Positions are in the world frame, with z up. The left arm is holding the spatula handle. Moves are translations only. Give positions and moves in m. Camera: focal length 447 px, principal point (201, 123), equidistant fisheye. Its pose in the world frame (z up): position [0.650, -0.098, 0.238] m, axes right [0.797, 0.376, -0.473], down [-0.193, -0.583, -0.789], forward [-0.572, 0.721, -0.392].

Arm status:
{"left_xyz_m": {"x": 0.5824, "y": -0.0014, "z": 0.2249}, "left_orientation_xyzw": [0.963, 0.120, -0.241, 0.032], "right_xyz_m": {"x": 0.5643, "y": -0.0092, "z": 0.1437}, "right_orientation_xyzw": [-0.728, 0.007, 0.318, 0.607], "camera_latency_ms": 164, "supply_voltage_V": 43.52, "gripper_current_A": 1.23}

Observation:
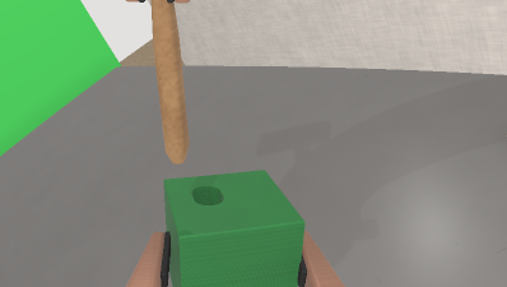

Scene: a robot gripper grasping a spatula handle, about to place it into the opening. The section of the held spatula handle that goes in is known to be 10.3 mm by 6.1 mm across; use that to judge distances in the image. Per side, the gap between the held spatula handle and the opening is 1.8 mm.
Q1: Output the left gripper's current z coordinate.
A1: 0.2249

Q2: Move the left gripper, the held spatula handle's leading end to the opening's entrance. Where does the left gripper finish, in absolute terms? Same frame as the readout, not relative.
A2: {"x": 0.5786, "y": 0.0047, "z": 0.2052}

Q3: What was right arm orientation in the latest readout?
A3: [-0.728, 0.007, 0.318, 0.607]
